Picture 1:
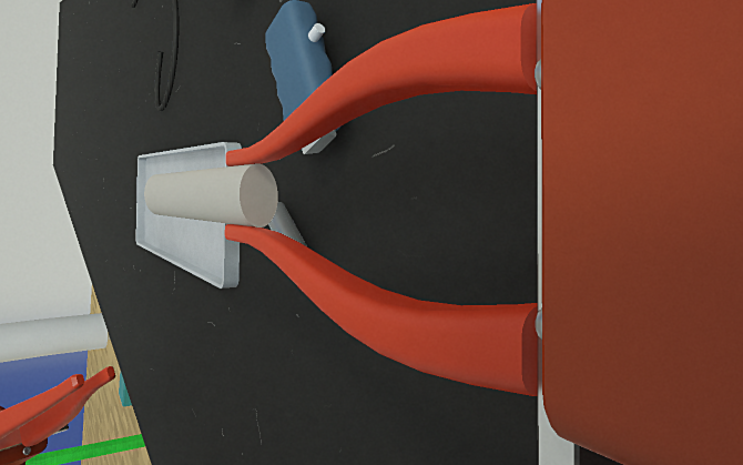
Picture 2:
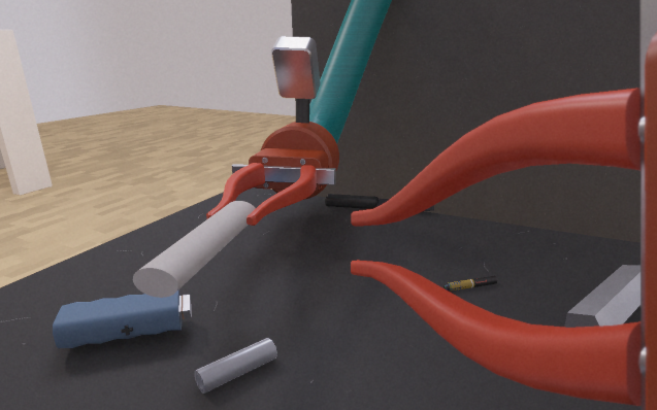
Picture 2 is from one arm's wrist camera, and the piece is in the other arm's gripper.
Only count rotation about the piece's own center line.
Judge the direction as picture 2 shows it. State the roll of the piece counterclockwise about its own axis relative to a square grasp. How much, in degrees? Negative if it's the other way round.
-4
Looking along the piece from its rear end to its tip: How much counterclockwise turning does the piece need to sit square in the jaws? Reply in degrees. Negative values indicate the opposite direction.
-4
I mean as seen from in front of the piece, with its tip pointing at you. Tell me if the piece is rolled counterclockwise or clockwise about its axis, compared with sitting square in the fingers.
clockwise
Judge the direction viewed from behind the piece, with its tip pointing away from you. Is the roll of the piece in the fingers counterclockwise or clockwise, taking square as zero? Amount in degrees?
4 degrees counterclockwise
